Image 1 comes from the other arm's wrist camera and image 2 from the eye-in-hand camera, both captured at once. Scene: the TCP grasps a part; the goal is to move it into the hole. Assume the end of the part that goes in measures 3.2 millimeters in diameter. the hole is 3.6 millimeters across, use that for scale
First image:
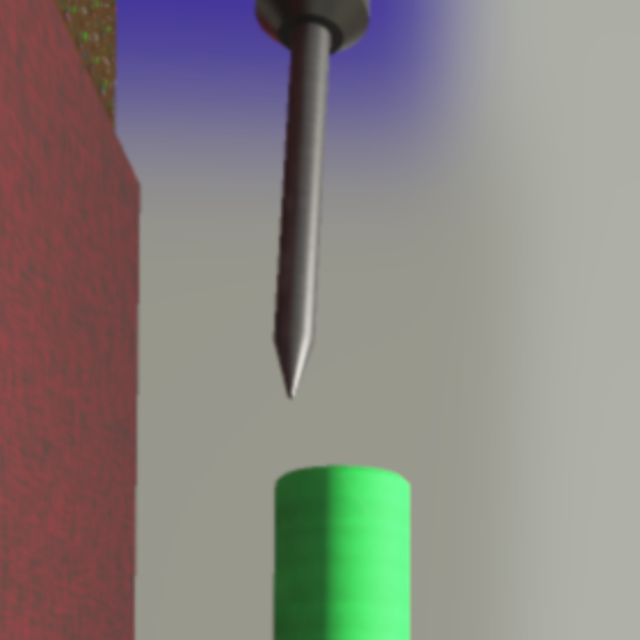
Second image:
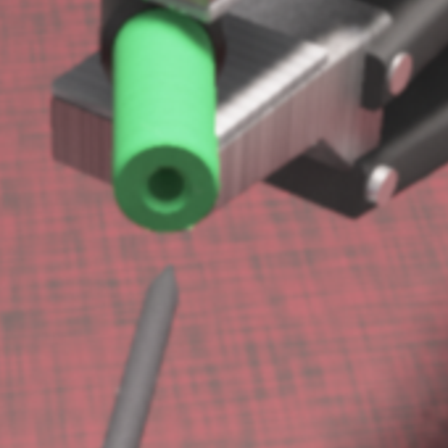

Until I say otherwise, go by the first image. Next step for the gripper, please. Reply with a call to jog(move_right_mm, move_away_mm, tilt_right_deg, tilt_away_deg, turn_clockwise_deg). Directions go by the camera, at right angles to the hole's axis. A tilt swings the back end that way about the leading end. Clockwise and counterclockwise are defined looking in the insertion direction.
jog(4.0, 0.0, -2, -10, 0)

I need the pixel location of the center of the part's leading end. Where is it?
[290, 397]

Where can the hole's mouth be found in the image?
[342, 480]

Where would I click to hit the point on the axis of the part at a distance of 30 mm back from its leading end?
[309, 66]

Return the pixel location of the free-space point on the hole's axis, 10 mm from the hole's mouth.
[343, 354]

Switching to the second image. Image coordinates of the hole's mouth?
[166, 189]

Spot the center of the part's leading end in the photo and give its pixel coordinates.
[171, 265]

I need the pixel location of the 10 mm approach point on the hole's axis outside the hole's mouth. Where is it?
[167, 250]

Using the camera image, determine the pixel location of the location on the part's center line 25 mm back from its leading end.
[125, 430]

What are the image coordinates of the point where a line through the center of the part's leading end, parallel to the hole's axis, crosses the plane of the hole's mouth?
[169, 225]

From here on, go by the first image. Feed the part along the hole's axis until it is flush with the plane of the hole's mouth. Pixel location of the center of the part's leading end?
[289, 479]
